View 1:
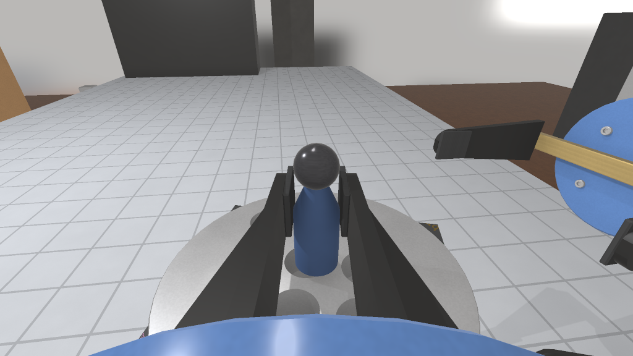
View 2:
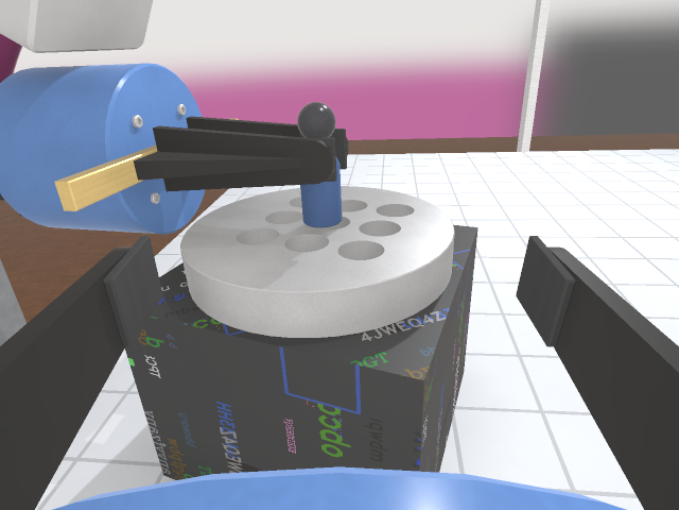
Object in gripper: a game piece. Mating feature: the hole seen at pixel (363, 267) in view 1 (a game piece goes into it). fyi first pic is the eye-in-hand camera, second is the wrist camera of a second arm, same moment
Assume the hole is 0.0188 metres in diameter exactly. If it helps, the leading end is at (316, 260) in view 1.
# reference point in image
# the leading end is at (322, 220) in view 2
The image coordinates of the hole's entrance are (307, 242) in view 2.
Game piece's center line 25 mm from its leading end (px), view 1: (316, 211)
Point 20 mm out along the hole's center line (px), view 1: (368, 229)
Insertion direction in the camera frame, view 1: [0.00, 0.87, 0.48]
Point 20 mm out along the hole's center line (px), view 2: (303, 197)
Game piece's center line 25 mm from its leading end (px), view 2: (319, 166)
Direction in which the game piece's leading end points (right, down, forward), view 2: [0.04, 0.90, 0.43]
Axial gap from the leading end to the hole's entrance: 2.4 mm
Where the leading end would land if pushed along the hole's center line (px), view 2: (323, 225)
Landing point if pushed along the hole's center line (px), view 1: (316, 264)

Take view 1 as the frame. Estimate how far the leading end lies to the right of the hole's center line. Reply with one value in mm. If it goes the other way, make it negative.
-19.8

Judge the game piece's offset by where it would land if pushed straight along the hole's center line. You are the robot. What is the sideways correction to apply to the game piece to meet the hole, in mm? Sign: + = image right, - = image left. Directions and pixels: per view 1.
+19.8 mm

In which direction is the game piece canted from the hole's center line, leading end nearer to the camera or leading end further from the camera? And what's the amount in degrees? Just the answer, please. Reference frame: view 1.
0.0°
